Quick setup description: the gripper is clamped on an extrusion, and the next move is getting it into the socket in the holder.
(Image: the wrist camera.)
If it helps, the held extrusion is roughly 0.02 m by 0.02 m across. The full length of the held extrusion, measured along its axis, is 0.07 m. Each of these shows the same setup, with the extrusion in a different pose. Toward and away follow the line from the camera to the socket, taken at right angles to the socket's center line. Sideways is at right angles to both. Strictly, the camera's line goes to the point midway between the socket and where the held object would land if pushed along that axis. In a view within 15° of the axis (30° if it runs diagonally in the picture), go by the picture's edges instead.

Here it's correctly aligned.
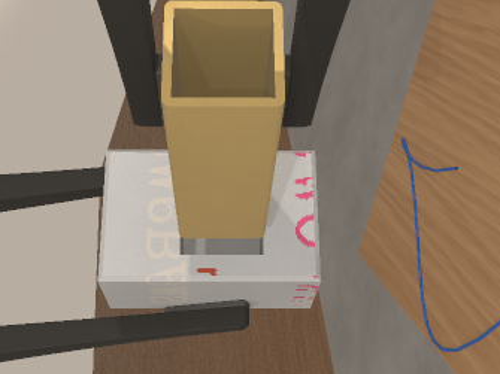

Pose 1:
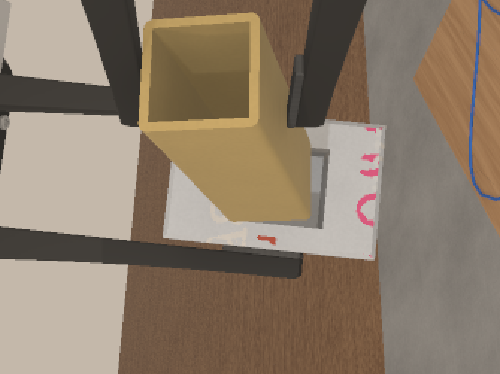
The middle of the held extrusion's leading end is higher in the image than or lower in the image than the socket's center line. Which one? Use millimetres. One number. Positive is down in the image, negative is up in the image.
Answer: -0.2
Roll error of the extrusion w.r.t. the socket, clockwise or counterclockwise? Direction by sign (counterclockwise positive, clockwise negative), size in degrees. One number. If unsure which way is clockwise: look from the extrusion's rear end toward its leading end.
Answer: 6
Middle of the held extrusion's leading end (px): (269, 179)
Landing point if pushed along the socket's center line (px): (267, 184)

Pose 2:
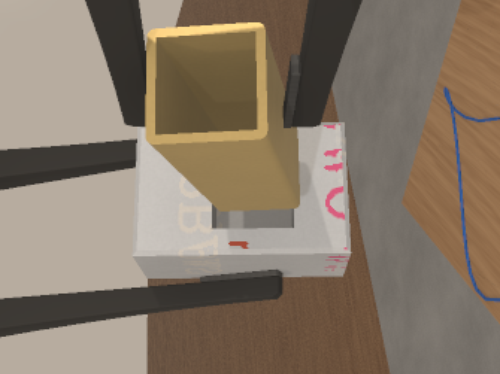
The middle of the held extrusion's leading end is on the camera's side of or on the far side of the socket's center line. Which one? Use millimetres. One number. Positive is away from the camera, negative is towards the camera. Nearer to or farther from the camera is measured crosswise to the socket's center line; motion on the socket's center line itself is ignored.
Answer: 0.9
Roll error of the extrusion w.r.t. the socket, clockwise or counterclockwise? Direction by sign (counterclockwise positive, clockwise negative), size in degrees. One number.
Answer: 0
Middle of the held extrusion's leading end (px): (257, 168)
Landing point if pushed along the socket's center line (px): (258, 184)

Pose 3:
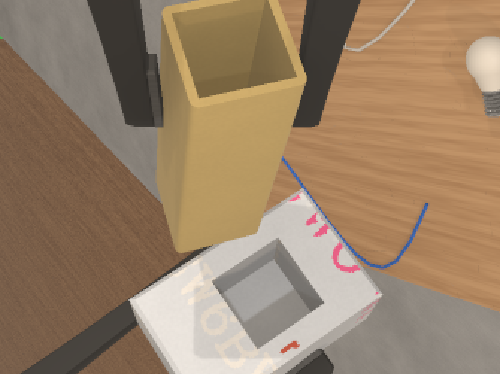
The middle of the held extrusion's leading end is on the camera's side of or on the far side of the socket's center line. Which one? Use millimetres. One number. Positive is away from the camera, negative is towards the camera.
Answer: 13.9
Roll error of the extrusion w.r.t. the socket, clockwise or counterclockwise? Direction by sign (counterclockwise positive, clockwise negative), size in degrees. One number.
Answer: -17
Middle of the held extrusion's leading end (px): (206, 204)
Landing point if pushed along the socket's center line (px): (207, 234)

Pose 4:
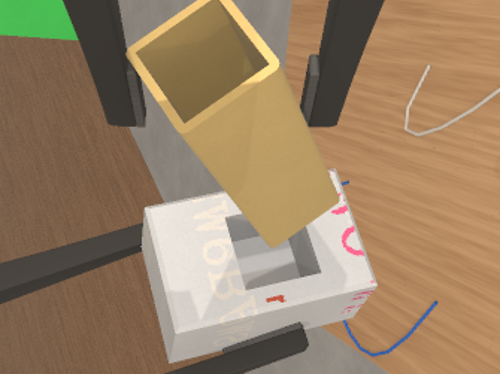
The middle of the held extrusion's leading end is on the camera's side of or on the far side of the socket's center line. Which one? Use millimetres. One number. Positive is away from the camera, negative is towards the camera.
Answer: 1.7
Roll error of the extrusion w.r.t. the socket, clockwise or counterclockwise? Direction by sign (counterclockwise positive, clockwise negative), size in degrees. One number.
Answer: 17
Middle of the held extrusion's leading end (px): (283, 192)
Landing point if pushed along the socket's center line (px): (266, 235)

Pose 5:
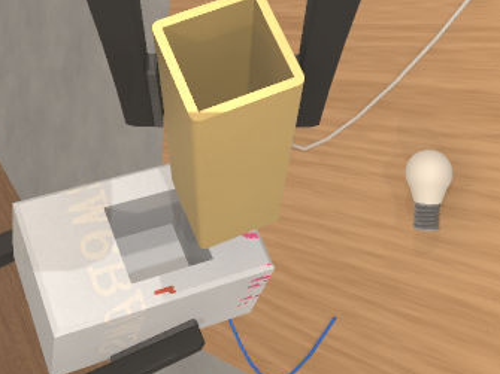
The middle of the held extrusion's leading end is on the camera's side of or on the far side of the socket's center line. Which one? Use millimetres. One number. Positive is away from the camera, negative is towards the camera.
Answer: 9.6
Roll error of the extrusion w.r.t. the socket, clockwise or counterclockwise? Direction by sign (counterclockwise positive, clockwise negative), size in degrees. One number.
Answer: 1
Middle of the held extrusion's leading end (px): (224, 197)
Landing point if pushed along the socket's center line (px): (217, 215)

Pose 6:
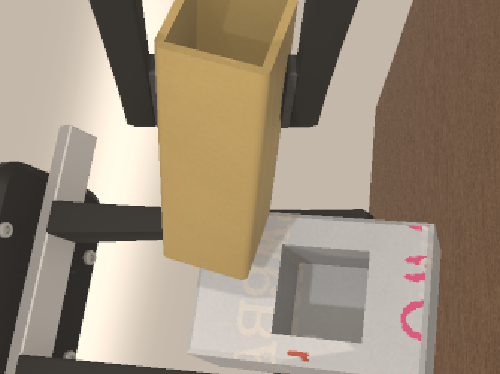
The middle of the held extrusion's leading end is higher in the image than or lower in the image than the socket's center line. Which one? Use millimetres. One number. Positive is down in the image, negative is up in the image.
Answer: -13.6
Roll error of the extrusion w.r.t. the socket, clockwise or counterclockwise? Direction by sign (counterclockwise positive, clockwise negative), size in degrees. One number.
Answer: -7
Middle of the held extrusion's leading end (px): (217, 232)
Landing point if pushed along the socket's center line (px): (225, 239)
